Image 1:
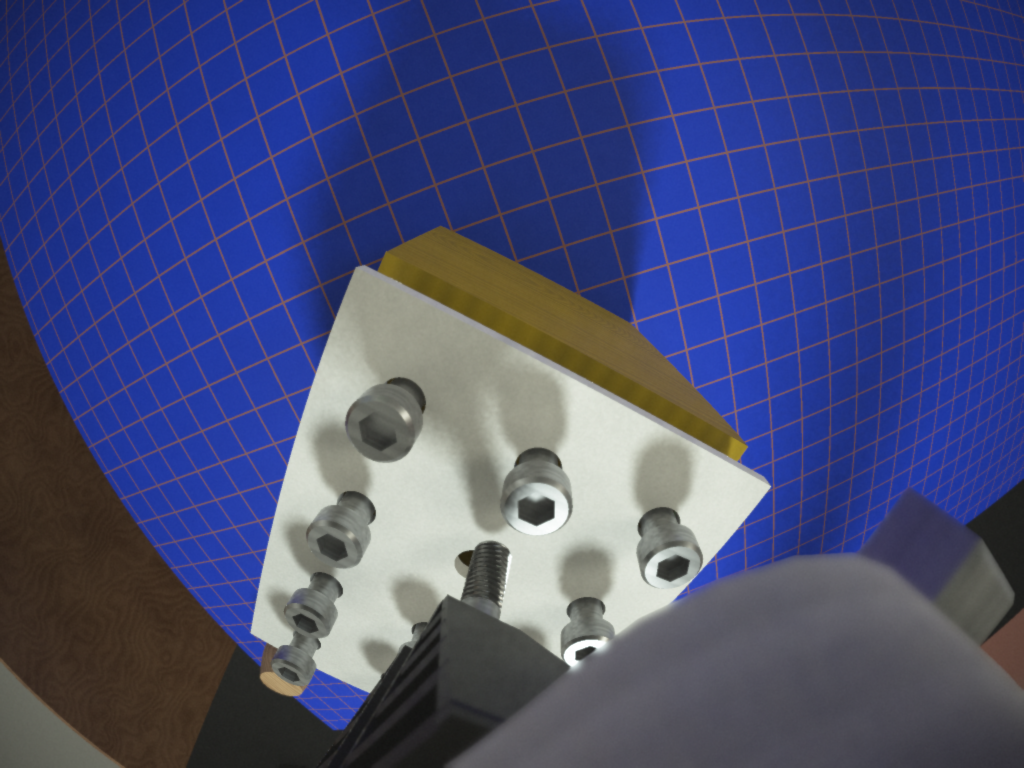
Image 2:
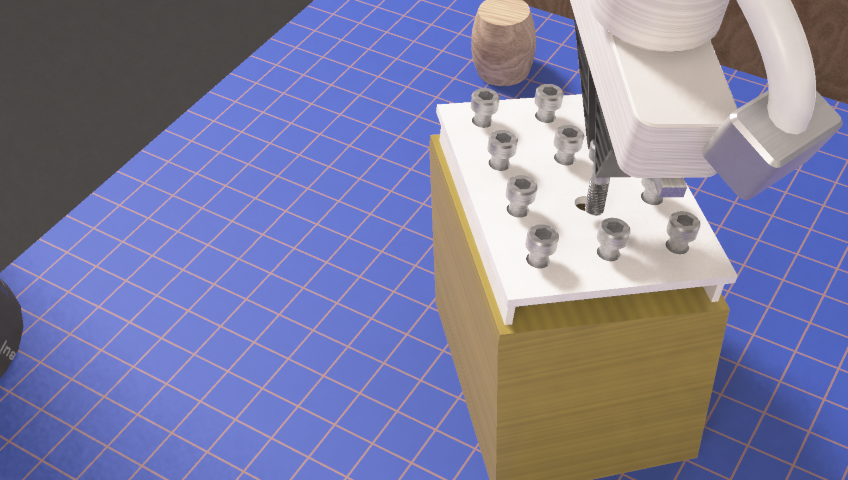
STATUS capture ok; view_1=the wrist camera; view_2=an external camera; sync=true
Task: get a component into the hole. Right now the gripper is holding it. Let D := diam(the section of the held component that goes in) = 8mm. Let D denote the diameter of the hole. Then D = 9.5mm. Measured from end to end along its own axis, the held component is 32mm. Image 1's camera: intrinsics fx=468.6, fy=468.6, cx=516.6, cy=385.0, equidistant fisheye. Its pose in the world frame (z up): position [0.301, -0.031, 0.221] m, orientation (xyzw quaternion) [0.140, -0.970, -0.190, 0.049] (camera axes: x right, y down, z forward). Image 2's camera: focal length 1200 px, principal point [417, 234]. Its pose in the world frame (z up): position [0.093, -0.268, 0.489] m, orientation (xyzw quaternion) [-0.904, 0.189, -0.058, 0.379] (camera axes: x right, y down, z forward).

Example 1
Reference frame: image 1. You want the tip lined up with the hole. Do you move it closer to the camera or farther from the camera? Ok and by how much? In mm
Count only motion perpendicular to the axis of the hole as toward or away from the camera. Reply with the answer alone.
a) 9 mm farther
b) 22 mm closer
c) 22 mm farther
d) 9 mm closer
a

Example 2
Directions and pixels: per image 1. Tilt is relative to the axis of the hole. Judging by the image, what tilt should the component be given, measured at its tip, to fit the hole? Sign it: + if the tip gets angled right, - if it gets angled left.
-2°

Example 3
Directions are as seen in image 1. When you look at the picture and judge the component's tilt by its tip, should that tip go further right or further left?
The tip should go further left.

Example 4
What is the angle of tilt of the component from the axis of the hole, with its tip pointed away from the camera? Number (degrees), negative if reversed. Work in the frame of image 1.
-6
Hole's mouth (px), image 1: [474, 565]
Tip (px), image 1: [492, 553]
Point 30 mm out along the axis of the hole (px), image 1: [452, 671]
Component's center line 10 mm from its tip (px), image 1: [484, 588]
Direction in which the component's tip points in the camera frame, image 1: [0.12, -0.42, 0.90]
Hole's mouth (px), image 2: [585, 203]
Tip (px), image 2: [594, 210]
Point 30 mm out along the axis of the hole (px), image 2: [598, 147]
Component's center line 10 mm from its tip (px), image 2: [597, 190]
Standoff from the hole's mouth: 5 mm
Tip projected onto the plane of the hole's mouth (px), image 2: [592, 219]
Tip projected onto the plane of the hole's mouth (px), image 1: [495, 538]
